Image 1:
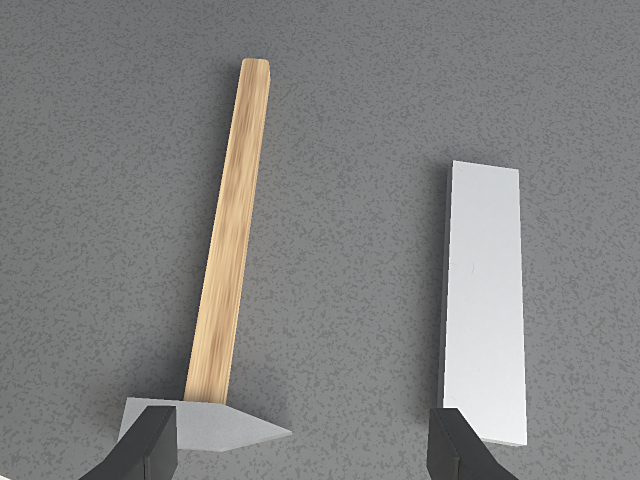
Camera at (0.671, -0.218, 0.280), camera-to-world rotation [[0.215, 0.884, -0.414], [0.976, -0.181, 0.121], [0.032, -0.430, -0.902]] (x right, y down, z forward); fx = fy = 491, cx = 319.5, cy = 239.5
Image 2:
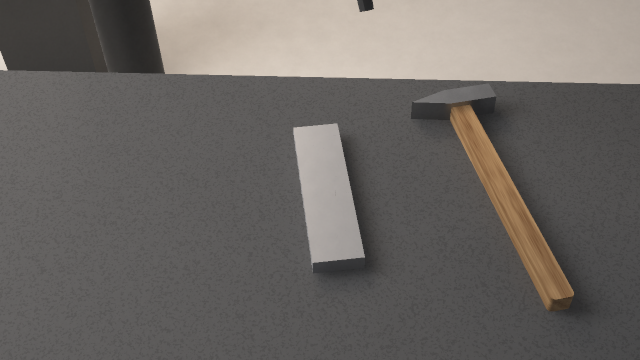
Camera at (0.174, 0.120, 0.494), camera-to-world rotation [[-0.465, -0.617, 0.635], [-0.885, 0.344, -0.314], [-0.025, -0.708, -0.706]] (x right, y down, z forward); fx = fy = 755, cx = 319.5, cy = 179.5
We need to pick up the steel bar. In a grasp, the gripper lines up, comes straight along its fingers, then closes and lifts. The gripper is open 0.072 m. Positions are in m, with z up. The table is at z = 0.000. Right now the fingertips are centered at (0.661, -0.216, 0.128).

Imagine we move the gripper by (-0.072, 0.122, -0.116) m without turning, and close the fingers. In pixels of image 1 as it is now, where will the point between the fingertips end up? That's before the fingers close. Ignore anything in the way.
(480, 275)

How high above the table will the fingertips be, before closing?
0.012 m

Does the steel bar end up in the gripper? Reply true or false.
true

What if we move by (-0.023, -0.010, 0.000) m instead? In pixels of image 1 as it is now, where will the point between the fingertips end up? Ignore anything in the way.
(255, 365)

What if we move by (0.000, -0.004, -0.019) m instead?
(291, 443)
